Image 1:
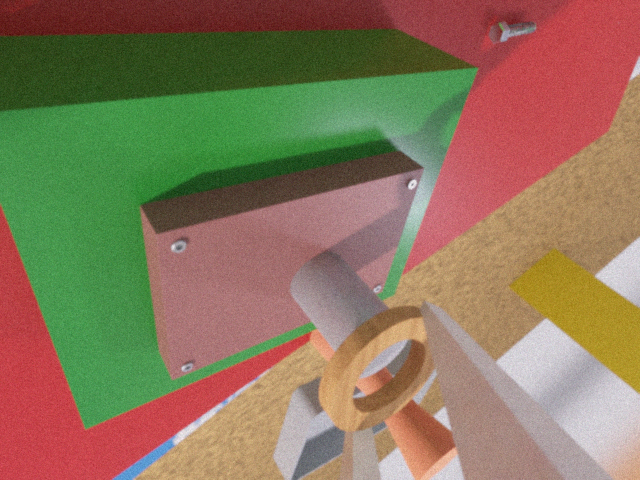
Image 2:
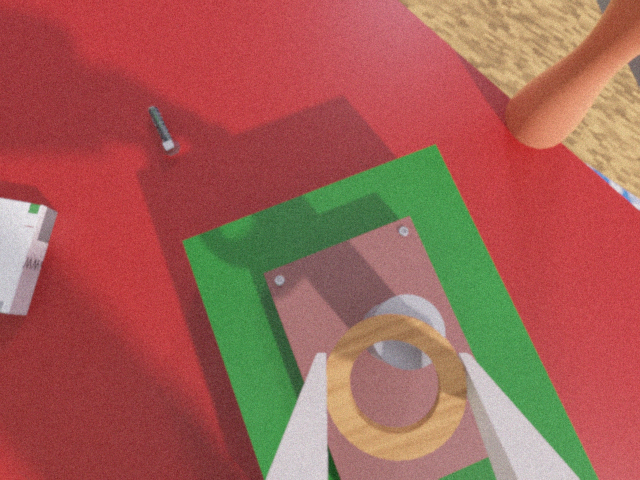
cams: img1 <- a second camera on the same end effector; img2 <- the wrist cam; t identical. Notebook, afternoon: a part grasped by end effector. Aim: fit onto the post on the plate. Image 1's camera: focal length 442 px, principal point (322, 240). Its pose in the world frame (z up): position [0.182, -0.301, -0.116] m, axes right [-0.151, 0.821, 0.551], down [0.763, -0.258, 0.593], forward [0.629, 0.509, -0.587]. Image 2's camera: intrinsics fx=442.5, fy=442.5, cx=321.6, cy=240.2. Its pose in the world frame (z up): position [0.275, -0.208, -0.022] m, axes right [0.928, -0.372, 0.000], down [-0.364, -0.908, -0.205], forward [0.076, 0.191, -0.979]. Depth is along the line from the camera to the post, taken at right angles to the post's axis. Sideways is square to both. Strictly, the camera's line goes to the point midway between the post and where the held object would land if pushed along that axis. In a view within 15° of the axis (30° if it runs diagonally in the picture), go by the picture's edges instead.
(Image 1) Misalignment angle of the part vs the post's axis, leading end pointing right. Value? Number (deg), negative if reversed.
-3
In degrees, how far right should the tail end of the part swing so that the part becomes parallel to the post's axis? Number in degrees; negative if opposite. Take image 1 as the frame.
-3
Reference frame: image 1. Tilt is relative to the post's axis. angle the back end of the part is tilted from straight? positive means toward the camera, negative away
+10°
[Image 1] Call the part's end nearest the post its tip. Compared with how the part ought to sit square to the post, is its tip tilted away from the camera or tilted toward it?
Away from the camera
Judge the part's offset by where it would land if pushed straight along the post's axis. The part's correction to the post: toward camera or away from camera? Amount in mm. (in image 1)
Away from camera, 16.1 mm.
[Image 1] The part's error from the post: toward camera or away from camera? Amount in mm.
Toward camera, 16.1 mm.
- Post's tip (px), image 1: (381, 353)
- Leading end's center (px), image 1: (377, 362)
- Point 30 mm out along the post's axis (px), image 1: (445, 428)
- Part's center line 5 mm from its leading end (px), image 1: (388, 374)
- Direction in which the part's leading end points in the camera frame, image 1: [-0.53, -0.47, 0.71]
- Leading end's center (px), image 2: (393, 382)
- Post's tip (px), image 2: (408, 331)
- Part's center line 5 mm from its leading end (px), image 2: (393, 385)
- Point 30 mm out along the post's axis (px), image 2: (430, 331)
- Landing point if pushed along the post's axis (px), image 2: (389, 379)
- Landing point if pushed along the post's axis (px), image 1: (362, 344)
